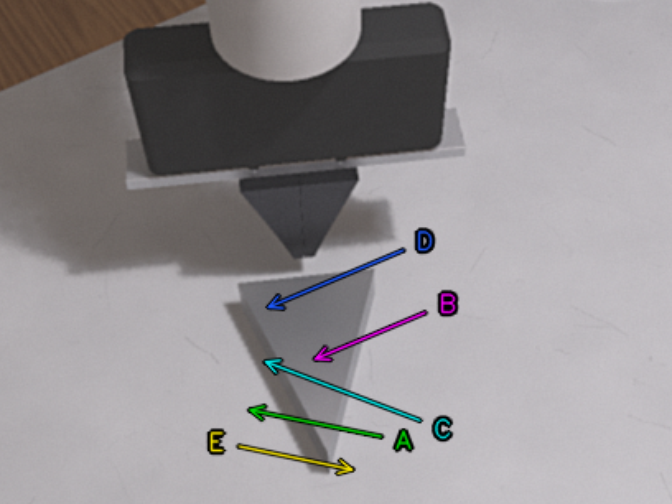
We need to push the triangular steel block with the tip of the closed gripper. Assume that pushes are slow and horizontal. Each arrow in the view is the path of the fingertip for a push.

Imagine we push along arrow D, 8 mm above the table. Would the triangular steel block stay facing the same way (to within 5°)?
No
